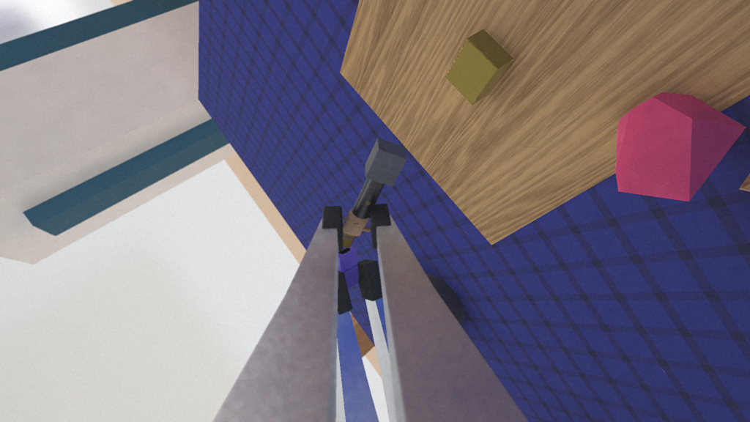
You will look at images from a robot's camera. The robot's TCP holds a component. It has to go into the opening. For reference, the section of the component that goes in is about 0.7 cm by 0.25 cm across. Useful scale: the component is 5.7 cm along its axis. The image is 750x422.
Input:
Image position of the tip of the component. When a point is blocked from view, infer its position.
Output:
[344, 245]
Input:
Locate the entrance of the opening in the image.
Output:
[344, 251]
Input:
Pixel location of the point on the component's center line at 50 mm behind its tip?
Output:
[385, 161]
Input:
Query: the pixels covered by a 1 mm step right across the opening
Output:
2.0
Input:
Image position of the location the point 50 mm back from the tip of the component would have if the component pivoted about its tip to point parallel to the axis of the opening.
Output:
[333, 152]
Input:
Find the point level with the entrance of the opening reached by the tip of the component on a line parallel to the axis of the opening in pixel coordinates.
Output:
[345, 256]
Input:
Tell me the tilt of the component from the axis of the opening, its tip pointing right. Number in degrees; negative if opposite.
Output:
-25
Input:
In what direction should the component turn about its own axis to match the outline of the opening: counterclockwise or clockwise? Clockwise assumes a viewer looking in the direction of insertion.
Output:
Counterclockwise
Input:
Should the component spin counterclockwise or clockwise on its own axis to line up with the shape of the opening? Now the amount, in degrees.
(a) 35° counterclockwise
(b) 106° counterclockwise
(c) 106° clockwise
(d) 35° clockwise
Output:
a
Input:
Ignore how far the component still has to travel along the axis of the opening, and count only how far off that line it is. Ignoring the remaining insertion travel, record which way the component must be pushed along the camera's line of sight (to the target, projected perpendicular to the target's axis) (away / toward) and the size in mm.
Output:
Away, 4.1 mm
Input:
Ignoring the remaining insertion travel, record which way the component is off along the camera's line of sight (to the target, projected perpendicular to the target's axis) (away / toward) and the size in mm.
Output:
Toward, 4.1 mm
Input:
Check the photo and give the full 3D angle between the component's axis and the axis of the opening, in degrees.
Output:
25°
